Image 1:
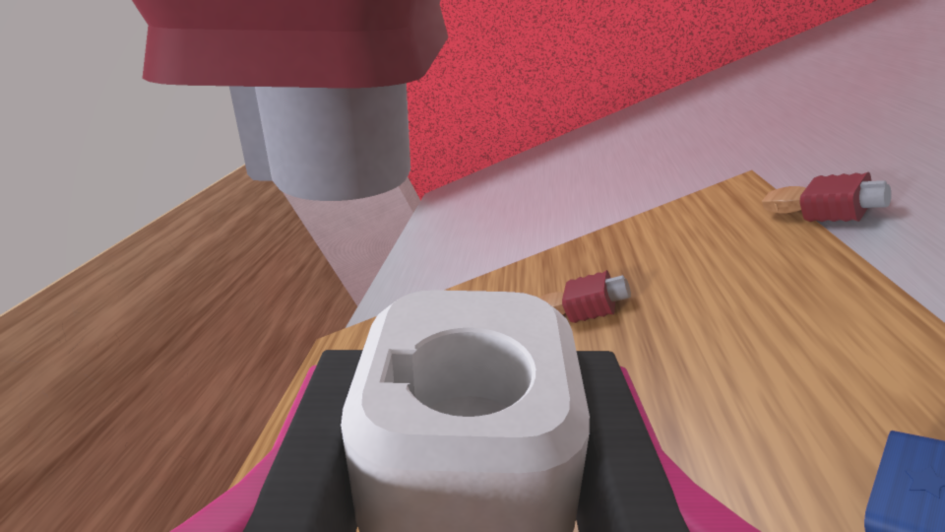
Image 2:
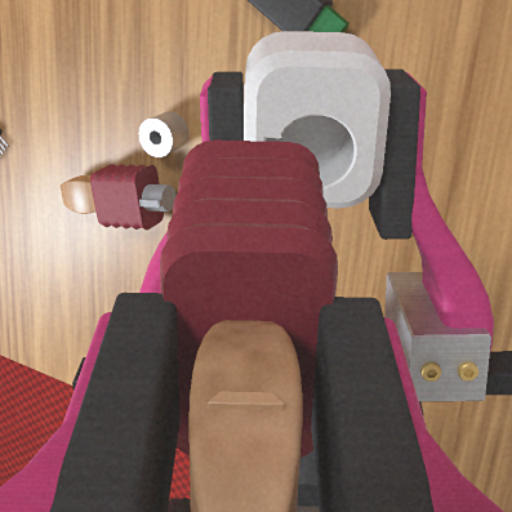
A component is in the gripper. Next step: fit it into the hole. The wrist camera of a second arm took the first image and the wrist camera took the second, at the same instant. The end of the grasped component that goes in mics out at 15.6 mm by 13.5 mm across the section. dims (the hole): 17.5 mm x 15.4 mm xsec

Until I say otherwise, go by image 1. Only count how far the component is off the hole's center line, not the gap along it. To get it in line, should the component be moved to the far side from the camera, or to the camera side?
To the camera side, 2 mm.
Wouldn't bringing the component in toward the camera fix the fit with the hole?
Yes
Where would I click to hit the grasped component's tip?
[343, 176]
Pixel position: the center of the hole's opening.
[468, 367]
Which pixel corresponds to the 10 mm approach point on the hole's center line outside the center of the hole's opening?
[468, 297]
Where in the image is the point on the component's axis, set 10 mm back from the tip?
[331, 72]
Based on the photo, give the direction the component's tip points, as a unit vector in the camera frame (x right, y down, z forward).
[-0.01, 0.87, 0.49]
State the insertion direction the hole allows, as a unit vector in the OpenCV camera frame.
[-0.01, 0.87, 0.49]
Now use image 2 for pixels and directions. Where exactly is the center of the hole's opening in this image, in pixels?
[315, 152]
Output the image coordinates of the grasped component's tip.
[250, 203]
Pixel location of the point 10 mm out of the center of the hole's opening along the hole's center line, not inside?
[319, 173]
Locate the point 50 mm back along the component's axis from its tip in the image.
[245, 421]
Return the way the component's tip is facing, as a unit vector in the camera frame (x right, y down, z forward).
[0.00, -0.40, 0.92]
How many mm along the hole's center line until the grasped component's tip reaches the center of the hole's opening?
24 mm
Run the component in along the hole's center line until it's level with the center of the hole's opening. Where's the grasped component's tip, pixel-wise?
[251, 150]
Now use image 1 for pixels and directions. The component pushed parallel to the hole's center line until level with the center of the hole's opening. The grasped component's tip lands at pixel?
[365, 363]
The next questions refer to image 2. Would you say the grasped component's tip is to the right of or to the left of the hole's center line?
Left
